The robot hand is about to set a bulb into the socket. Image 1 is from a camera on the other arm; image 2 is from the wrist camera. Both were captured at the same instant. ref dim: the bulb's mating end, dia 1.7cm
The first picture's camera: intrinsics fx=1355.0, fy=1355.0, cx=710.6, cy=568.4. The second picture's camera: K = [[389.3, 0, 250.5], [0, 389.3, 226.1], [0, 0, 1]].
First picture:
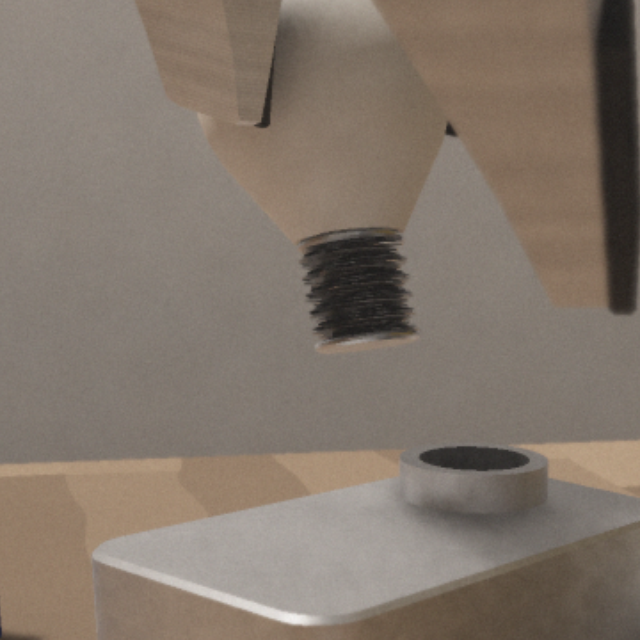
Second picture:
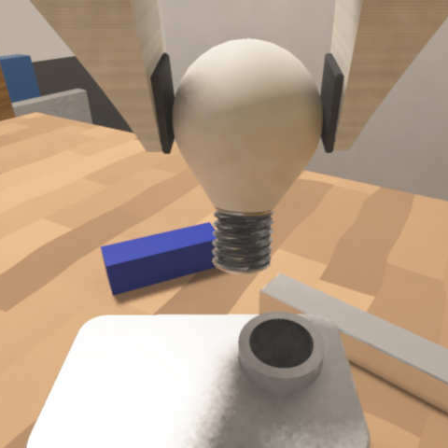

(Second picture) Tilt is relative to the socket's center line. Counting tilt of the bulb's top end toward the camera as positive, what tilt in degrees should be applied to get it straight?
16°
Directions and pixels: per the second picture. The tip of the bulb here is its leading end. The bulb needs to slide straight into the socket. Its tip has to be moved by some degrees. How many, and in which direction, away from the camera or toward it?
16 degrees, away from the camera.
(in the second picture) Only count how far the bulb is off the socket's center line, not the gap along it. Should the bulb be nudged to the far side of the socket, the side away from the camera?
No
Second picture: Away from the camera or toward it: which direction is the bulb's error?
Away from the camera.
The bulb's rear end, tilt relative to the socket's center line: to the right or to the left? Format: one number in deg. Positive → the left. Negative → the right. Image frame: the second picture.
-1
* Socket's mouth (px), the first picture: (474, 458)
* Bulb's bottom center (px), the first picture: (368, 346)
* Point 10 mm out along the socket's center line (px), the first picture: (475, 398)
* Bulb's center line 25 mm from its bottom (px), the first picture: (340, 186)
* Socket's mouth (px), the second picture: (281, 341)
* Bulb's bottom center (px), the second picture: (241, 263)
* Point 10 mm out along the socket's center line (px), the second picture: (283, 315)
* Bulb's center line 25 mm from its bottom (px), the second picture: (245, 175)
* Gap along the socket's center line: 17.6 mm
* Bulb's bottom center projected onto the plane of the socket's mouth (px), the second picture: (241, 309)
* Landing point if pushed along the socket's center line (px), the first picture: (368, 454)
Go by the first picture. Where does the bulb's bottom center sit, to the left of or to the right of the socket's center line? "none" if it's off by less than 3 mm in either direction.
Left
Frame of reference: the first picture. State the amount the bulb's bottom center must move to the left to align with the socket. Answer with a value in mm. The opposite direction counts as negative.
-16.9
